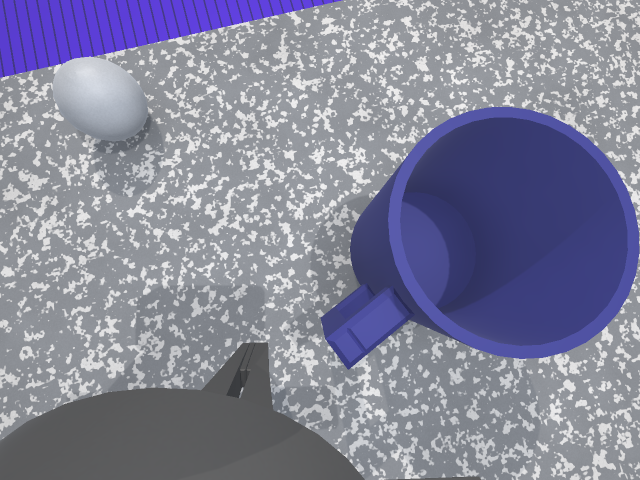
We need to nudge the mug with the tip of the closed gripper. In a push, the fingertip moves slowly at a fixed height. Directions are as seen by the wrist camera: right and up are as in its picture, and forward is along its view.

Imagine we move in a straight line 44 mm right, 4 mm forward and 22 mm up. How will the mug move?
It slides along with almost no turn.

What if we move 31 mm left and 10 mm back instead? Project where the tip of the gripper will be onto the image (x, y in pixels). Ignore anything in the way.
(178, 358)

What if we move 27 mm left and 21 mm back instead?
(172, 371)
